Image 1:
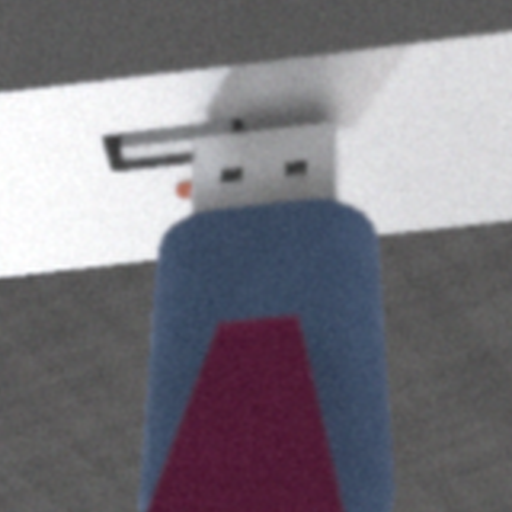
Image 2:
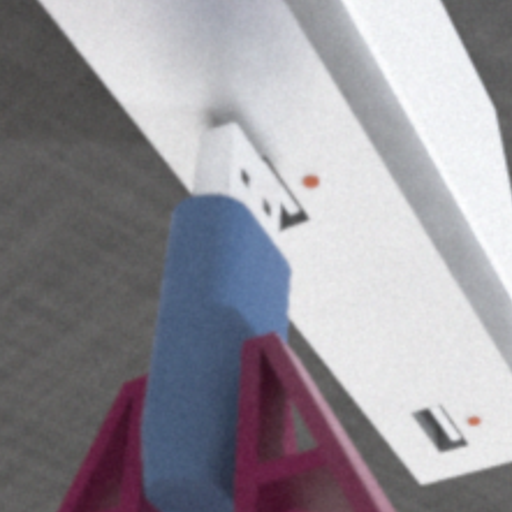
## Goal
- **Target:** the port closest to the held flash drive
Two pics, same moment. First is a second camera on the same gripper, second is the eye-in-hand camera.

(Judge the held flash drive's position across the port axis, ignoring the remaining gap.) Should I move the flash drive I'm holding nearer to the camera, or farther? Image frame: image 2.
I should move it farther.
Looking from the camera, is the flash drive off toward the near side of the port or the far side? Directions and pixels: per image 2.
Near side
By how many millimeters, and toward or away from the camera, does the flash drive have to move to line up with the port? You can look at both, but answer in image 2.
7 mm away from the camera.
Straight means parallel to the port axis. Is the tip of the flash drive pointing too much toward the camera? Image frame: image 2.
Yes
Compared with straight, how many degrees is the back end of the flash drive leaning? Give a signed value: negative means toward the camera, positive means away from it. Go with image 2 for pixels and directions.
+2°
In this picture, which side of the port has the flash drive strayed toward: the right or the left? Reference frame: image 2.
It has strayed toward the left.
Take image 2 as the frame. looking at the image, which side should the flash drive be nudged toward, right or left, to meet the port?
right
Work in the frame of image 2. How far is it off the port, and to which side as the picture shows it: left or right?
3 mm to the left
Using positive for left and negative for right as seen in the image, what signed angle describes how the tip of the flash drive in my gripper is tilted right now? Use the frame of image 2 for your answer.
-5°
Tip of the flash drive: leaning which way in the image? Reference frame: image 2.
Right
